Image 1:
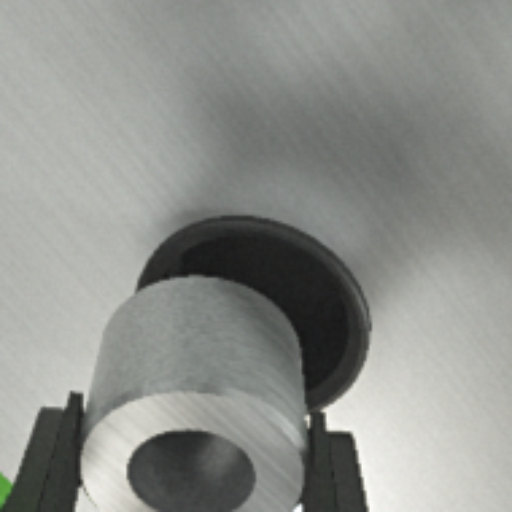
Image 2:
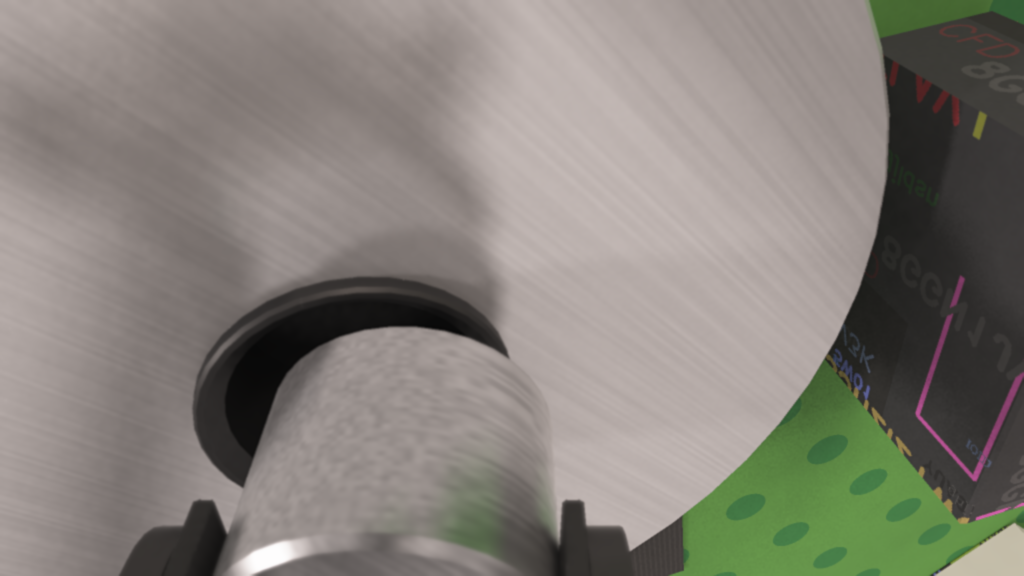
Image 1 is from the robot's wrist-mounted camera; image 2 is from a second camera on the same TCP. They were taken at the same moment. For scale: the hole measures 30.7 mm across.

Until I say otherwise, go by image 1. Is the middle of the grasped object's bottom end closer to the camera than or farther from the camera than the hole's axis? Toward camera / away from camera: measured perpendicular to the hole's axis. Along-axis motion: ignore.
Farther

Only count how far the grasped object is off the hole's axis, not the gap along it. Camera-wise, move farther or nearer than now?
Nearer

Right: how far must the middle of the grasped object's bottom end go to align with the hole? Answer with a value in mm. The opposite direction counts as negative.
5

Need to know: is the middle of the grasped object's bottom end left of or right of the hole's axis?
Left

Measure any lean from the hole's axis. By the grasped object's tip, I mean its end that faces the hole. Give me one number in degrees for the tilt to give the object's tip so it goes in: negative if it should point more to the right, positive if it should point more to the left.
-13.2°

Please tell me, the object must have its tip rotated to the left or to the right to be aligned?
To the right.

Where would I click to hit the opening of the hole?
[245, 330]

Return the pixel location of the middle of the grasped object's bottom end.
[198, 360]

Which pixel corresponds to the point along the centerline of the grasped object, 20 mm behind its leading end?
[192, 455]

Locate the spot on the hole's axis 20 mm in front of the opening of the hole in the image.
[211, 411]

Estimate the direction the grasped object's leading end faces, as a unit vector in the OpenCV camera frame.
[0.11, -0.59, 0.80]

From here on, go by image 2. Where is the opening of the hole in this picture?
[362, 414]

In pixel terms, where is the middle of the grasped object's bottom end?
[414, 432]

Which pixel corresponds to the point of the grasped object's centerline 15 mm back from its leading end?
[397, 553]

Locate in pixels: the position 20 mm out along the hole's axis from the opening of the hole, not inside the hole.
[378, 565]

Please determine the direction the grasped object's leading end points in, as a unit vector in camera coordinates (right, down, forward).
[0.00, -0.61, 0.79]

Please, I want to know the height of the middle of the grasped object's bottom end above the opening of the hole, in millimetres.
6 mm

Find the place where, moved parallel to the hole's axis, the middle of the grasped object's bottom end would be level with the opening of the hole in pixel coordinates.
[406, 390]

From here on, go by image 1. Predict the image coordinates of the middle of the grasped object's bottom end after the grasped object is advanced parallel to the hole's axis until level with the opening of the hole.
[210, 336]

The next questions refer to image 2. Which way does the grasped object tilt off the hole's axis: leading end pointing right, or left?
Right

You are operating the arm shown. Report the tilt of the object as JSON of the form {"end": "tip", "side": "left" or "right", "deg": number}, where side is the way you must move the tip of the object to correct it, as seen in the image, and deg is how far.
{"end": "tip", "side": "left", "deg": 13.5}

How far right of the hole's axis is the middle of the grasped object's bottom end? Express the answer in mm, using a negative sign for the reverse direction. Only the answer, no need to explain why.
5

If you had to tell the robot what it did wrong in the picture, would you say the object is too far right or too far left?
I'd say it's too far right.
